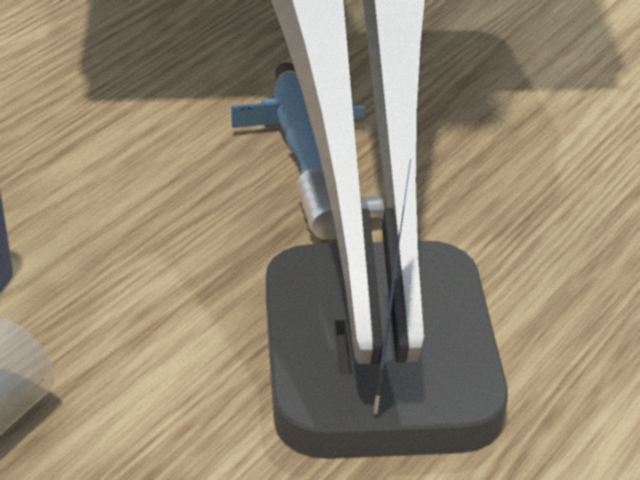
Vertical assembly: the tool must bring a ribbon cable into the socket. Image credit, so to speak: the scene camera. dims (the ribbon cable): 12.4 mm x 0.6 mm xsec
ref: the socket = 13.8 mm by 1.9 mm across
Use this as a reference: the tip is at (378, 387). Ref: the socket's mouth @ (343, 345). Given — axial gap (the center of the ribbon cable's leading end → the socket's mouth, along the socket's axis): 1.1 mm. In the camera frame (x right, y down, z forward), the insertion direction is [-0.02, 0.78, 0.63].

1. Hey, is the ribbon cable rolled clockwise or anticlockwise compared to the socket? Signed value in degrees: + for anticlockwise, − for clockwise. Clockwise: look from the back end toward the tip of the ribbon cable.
-12
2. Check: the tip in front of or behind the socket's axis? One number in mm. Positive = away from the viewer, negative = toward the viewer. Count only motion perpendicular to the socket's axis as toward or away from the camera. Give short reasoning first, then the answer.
Tip at (378, 387), socket at (343, 345)
Gap along the axis ≈ 1.1 mm
Pushed straight in, it lands at (378, 392)
Its miss has a component of 44.9 px toward the viewer
Scale that way ≈ 4.09 px/mm
Offset = 44.9 / 4.09 = 11.0 mm
=> -11.0
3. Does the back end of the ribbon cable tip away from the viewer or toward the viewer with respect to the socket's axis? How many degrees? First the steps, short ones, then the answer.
Tip at (378, 387)
30 mm back along its center line: (398, 246)
If it were straight, that would be at (388, 250)
The difference has a component of 4.1 px away from the viewer
At about 4.1 px/mm, that's 4.1 / 4.1 = 1.0 mm
Its back end leans asin(1.0 / 30) = 2° that way, so its tip points toward the viewer
=> 2° away
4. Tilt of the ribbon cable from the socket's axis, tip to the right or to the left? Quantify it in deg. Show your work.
Tip at (378, 387)
30 mm back along its center line: (398, 246)
If it were straight, that would be at (388, 250)
The difference has a component of 10.2 px to the right
At about 6.48 px/mm, that's 10.2 / 6.48 = 1.6 mm
Its back end leans asin(1.6 / 30) = 3° that way, so its tip points to the left
=> 3° left
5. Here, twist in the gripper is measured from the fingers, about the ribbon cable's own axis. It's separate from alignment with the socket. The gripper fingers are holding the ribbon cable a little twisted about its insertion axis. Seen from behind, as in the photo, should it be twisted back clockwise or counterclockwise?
Counterclockwise
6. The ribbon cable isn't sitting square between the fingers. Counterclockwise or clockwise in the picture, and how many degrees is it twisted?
Clockwise, 12°
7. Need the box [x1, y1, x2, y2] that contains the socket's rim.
[334, 318, 352, 373]
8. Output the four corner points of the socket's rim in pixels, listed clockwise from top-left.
(334, 319), (345, 318), (352, 372), (341, 373)
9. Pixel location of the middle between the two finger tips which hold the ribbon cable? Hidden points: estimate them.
(389, 355)
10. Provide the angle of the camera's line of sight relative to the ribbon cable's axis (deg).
47
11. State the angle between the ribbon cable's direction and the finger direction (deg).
70
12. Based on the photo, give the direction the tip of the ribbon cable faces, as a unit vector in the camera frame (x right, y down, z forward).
[-0.07, 0.79, 0.61]
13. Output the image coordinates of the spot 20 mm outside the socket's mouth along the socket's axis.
(347, 257)
